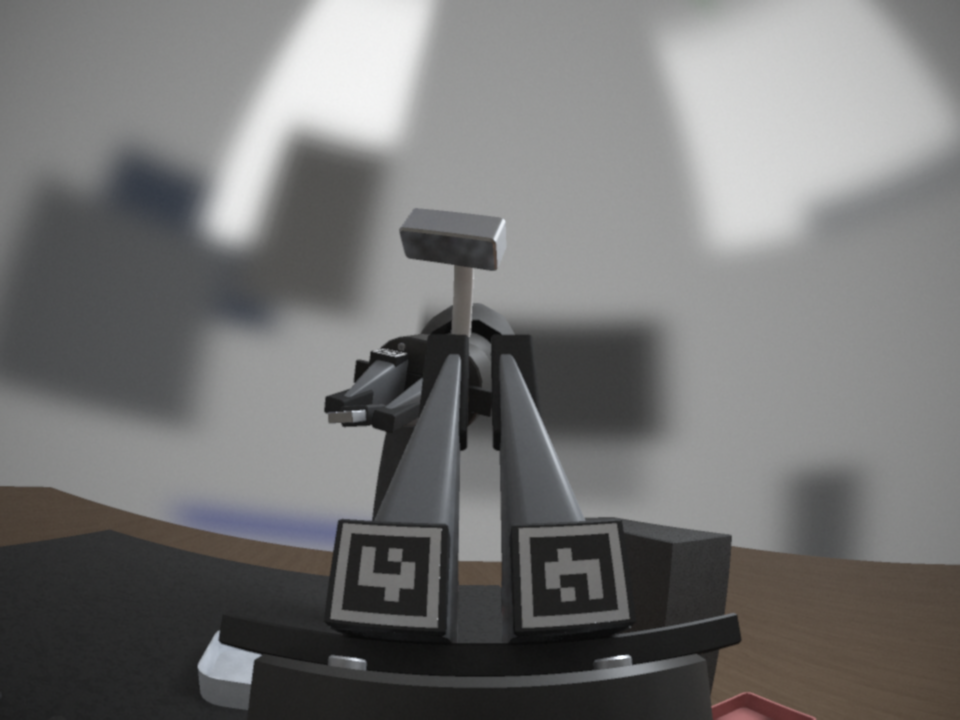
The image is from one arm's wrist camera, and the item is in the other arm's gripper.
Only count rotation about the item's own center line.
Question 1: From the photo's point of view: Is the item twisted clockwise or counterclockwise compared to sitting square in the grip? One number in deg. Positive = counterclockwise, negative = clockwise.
17

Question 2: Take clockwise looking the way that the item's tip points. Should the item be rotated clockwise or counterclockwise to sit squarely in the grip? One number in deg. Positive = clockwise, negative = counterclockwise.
-17
